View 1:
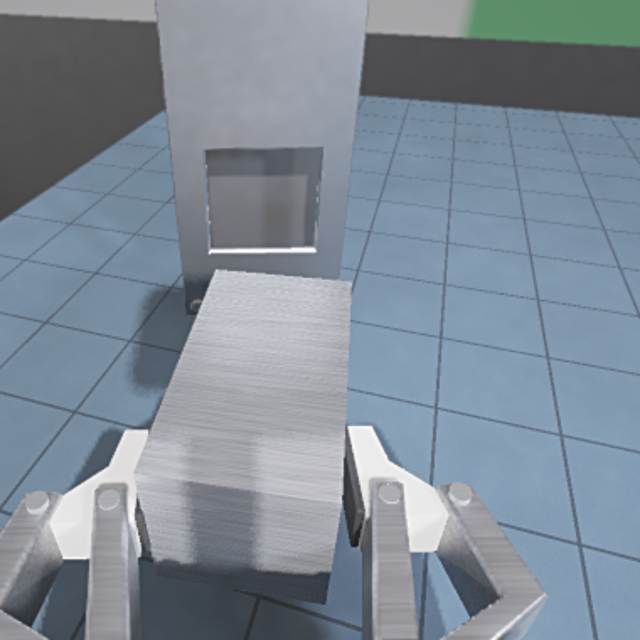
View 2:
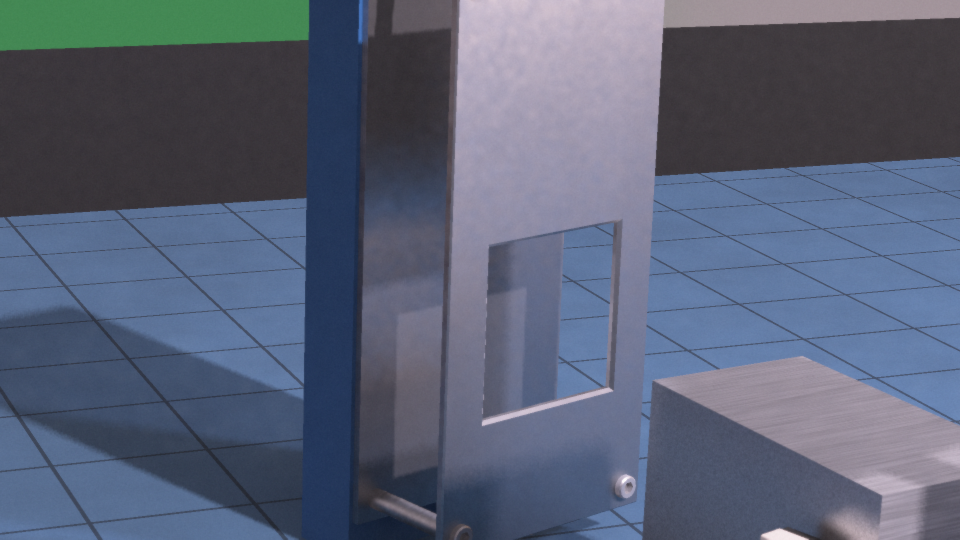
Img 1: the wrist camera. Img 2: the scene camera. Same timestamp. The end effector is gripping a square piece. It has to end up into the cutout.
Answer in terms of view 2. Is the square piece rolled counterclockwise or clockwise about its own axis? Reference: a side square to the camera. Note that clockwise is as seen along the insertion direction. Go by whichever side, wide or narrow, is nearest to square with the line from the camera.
Counterclockwise
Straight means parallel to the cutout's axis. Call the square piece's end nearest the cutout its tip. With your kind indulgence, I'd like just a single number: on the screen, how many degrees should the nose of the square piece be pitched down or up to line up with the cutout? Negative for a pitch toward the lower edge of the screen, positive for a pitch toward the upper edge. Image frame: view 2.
-5°
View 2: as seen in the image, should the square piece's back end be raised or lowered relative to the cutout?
it should be raised.
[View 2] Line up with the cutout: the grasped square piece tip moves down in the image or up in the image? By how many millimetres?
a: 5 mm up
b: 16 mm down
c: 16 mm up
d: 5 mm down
c
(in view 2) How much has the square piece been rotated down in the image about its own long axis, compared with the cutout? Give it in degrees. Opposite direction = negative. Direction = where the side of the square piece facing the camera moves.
0
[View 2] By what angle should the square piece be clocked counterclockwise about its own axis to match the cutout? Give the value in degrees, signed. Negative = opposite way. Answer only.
0
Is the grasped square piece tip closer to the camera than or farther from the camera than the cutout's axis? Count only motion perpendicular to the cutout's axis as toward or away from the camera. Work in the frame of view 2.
Farther
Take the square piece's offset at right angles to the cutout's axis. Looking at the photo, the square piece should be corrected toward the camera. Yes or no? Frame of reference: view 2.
Yes
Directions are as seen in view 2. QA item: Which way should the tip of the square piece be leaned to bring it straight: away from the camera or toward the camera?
The tip should be leaned 10° toward the camera.
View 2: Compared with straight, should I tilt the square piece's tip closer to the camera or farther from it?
Closer to the camera.
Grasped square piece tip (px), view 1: [280, 328]
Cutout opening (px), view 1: [262, 203]
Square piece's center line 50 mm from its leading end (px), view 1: [255, 455]
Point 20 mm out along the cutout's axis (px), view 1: [264, 228]
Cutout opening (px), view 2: [553, 320]
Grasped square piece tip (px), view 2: [722, 456]
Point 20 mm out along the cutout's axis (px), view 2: [614, 341]
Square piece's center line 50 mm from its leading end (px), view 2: [872, 535]
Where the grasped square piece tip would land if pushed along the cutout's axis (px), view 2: [563, 397]
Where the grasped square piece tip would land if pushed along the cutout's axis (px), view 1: [273, 248]
